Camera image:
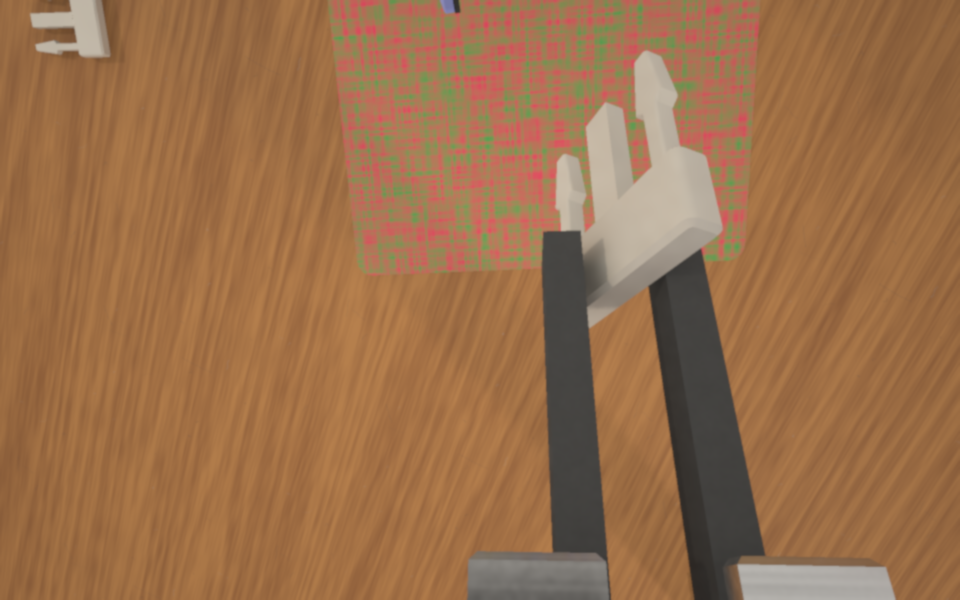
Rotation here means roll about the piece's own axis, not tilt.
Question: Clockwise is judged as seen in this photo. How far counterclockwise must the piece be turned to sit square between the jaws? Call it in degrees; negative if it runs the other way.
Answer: 27
